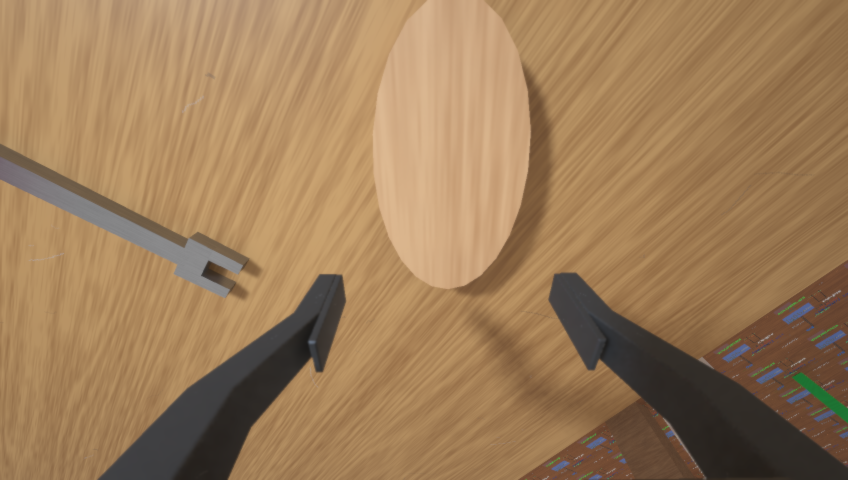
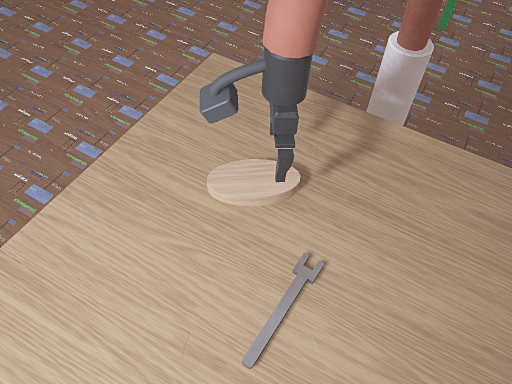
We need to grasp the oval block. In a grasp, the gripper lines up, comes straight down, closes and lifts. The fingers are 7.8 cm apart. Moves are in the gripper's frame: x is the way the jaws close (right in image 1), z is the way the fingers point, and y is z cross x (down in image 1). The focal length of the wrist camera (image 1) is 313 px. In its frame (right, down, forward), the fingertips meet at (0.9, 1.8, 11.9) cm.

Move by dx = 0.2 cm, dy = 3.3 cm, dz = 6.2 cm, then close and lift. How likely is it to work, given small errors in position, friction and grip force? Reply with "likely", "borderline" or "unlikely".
borderline

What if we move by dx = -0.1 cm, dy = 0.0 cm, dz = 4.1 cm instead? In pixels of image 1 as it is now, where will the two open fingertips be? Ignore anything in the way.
(361, 237) and (519, 236)

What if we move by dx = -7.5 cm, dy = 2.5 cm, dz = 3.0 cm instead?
(212, 292) and (369, 291)

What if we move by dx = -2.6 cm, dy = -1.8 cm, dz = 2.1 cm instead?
(287, 221) and (478, 220)

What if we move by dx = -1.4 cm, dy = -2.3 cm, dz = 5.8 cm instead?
(335, 181) and (489, 180)

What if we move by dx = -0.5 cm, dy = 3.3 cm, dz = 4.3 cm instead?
(360, 289) and (502, 288)

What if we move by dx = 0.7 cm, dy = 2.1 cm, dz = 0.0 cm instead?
(367, 329) and (557, 328)

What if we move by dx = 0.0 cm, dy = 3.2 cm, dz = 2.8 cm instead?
(364, 306) and (518, 305)

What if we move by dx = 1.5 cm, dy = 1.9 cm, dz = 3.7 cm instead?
(394, 273) and (545, 272)
